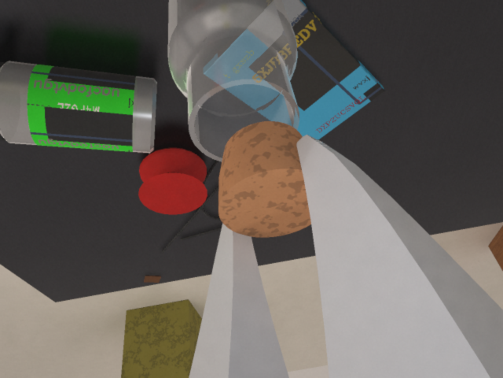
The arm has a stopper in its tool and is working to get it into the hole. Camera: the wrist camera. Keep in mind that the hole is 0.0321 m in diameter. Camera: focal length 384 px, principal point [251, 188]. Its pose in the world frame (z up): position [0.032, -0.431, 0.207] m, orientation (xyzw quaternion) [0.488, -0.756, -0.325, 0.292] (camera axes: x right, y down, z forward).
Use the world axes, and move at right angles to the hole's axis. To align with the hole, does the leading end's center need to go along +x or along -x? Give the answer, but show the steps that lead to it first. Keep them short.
Move right ≈ -4.7 mm, along [-0.22, -0.97, 0.00]
Move farther from the camera ≈ -7.3 mm, along [-0.97, 0.22, 0.00]
x: -4.7 × -0.22 + -7.3 × -0.97 = 8.1 mm
=> +x

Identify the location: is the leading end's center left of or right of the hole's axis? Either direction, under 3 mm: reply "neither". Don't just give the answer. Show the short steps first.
Leading end at [264, 152], hole at [244, 126]
Gap along the axis ≈ 5.9 mm
Pushed straight in, it lands at [261, 139]
Its miss has a component of 14.3 px right
Scale that way ≈ 3.05 px/mm
Offset = 14.3 / 3.05 = 4.7 mm
=> right

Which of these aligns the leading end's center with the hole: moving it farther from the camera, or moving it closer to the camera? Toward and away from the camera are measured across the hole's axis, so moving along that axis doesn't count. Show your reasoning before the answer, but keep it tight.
Leading end at [264, 152], hole at [244, 126]
Gap along the axis ≈ 5.9 mm
Pushed straight in, it lands at [261, 139]
Its miss has a component of 16.3 px farther from the camera
Scale that way ≈ 2.23 px/mm
Offset = 16.3 / 2.23 = 7.3 mm
=> closer

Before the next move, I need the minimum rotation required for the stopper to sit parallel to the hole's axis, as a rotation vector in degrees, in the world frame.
[0, 0, 0]

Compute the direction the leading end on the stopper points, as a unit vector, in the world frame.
[0.00, 0.00, -1.00]

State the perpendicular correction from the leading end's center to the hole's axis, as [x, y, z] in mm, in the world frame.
[8.2, 2.9, 0.0]

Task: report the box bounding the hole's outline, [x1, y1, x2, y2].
[194, 84, 293, 160]

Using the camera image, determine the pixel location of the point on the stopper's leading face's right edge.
[304, 144]

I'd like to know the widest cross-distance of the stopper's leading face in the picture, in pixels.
81 px

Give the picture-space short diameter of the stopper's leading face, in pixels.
56 px

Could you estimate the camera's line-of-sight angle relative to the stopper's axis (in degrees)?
47°

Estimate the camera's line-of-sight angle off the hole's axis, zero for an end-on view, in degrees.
43°

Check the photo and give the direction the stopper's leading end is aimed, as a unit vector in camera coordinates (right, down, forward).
[-0.12, -0.78, 0.62]

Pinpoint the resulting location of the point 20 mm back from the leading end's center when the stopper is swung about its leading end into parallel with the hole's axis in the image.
[274, 201]

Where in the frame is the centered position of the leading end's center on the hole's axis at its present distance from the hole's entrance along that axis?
[246, 139]
